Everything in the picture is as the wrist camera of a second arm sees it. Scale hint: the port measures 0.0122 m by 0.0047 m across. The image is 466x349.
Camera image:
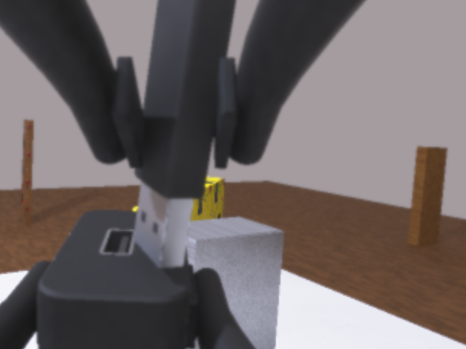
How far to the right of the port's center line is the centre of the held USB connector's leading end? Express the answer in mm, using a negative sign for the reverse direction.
7.0
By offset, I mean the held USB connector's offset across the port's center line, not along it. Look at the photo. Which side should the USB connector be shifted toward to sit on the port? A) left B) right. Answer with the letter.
A
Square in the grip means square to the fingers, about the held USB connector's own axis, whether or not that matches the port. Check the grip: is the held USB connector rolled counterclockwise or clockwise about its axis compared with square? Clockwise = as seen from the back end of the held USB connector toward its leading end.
Counterclockwise
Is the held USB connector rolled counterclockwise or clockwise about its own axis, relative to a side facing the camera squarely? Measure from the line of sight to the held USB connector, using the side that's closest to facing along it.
Counterclockwise
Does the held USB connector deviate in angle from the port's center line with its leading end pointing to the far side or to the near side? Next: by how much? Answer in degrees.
1 degree to the far side
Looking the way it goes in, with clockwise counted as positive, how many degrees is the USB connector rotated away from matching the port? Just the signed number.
-25
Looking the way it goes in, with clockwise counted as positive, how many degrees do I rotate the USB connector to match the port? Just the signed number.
+25
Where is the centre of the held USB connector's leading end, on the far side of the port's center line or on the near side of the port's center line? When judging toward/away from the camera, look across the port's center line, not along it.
Near side
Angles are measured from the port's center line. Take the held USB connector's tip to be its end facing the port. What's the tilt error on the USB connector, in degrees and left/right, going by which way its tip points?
5° left
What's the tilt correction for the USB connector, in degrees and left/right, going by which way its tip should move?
5° right
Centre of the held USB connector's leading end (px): [156, 252]
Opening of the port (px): [119, 241]
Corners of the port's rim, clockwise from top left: [111, 230], [133, 231], [128, 254], [102, 252]
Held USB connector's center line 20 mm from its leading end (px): [173, 140]
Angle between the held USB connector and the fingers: 57 degrees
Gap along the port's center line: 2.5 mm
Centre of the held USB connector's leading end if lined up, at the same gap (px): [119, 229]
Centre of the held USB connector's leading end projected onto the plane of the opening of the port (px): [156, 266]
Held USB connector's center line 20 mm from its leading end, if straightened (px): [163, 139]
